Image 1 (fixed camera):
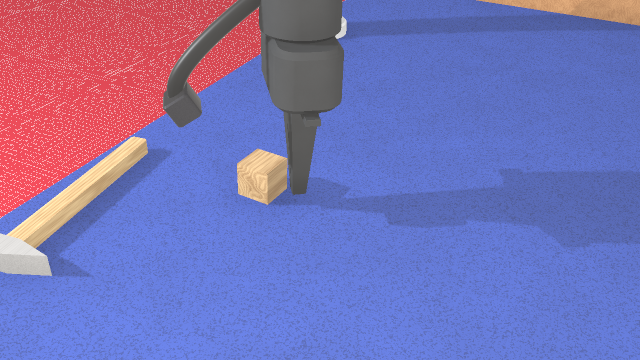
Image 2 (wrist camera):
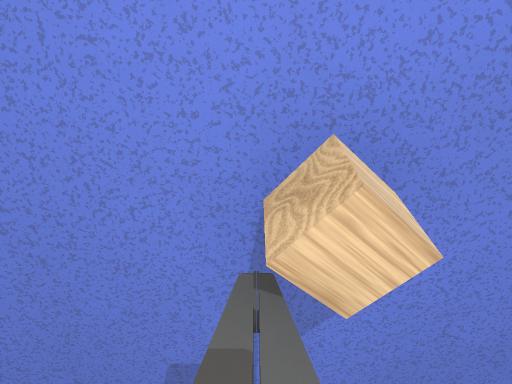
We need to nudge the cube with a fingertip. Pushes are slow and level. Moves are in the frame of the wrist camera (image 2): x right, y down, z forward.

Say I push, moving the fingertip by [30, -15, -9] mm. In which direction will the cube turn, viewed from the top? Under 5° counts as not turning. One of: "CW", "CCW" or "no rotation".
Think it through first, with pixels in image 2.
The push goes from [256, 282] to [340, 248].
In image 2, it goes mostly right.
The center of mass is at [339, 224]. Projected to the push's height, it's at [337, 218].
The push's line passes below the center of mass.
Pushing right, below the center of mass, turns it counterclockwise.
Answer: CCW

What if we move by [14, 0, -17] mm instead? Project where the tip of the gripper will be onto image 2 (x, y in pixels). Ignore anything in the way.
[299, 297]

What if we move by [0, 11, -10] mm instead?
[256, 322]

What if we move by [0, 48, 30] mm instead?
[256, 365]

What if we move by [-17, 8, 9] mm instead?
[214, 296]
